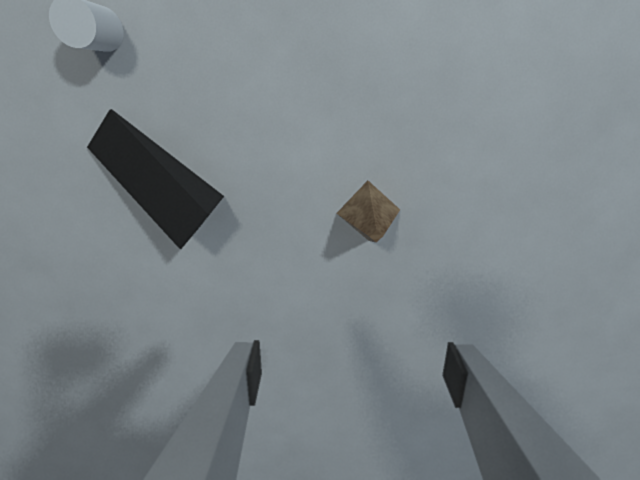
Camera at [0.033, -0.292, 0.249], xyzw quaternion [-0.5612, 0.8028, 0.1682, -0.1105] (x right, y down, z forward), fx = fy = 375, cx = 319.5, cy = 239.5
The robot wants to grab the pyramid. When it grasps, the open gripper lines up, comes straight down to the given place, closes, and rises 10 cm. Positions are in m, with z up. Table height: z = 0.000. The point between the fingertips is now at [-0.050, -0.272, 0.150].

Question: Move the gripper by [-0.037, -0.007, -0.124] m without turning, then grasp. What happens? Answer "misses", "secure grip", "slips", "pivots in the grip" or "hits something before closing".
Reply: misses

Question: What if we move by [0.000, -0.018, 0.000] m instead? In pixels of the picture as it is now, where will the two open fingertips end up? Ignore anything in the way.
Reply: [311, 341] and [498, 343]

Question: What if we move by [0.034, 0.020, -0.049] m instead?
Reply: [204, 231] and [347, 232]

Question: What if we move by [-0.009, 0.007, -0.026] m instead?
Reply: [264, 332] and [413, 334]
